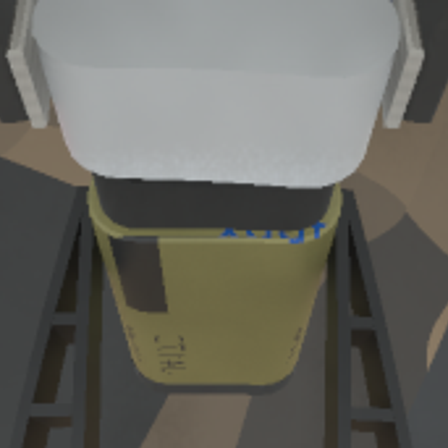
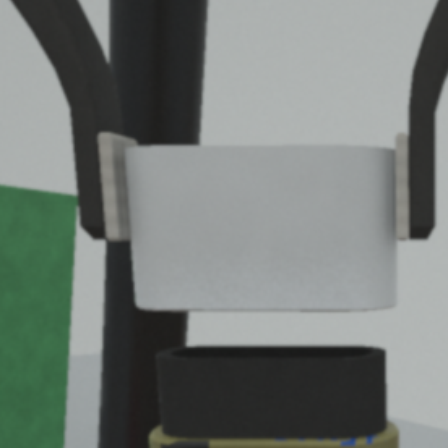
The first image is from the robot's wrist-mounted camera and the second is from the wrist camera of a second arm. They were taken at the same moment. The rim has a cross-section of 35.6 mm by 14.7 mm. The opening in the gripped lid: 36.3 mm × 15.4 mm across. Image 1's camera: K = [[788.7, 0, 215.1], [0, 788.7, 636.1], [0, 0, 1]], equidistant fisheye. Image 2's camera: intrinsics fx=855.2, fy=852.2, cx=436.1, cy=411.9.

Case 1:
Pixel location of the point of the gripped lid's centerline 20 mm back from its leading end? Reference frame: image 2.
(263, 170)
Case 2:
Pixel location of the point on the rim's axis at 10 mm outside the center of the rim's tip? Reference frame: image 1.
(214, 103)
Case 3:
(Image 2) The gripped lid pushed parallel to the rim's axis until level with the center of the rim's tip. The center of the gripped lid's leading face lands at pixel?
(271, 353)
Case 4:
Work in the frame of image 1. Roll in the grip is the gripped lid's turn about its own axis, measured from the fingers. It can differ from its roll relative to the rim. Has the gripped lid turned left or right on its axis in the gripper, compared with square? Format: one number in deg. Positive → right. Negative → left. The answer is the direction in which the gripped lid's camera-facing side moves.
-4
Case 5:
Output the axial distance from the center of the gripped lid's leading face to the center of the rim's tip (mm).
7.5 mm
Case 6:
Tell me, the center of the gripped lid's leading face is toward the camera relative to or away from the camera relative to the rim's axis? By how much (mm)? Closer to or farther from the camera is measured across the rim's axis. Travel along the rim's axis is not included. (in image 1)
toward, 2.1 mm
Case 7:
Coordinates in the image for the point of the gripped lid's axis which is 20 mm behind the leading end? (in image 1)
(215, 26)
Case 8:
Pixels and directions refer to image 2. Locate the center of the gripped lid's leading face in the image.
(269, 305)
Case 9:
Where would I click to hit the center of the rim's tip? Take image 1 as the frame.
(214, 145)
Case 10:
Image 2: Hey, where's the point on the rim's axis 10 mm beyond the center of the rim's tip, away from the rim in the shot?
(270, 287)
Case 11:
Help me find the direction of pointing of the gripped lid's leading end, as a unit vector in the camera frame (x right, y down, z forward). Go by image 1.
[0.00, 0.00, 1.00]
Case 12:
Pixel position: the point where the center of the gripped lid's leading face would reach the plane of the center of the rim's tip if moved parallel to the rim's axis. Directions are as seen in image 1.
(215, 157)
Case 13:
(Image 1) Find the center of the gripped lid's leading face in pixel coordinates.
(215, 126)
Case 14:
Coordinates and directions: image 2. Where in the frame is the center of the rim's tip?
(272, 351)
